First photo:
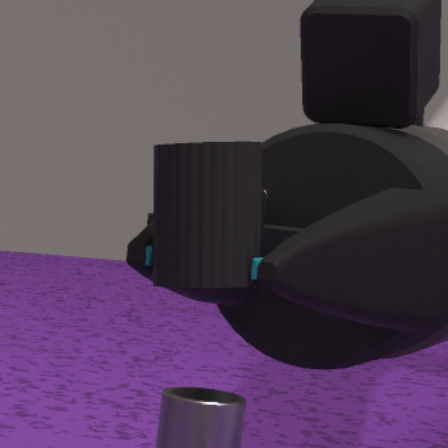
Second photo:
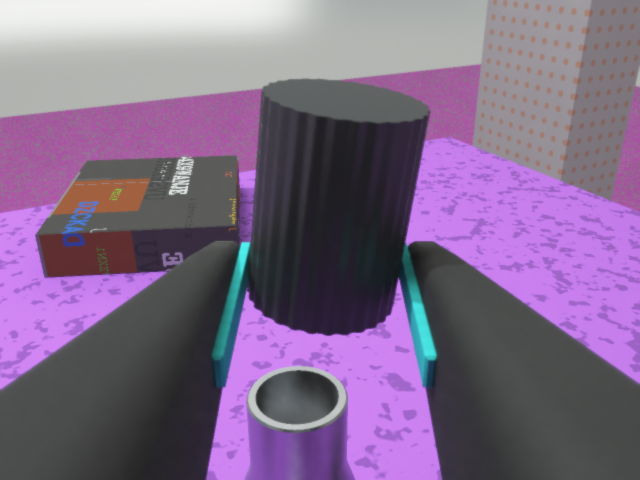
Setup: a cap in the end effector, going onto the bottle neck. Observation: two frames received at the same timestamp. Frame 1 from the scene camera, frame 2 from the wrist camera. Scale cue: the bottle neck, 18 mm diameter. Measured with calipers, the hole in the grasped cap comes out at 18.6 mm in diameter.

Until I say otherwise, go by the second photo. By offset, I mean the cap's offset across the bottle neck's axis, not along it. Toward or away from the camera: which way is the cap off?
Toward the camera
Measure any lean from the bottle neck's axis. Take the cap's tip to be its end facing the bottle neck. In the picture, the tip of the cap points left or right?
left
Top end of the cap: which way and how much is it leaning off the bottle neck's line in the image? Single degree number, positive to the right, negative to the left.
6.6°
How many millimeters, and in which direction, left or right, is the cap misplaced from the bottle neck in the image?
4 mm, right
